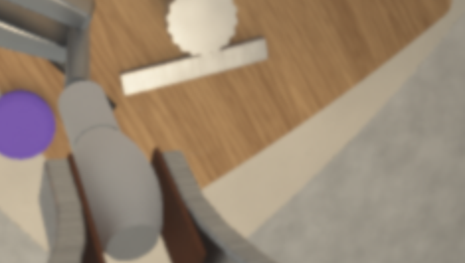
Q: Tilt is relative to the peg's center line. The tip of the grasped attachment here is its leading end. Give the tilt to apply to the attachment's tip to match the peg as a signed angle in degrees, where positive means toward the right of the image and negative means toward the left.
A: +14°
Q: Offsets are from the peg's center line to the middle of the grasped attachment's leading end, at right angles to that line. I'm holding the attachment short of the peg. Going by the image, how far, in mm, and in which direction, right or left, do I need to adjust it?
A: 1.5 mm, left
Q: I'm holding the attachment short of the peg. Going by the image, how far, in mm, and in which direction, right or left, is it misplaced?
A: 1.5 mm, right
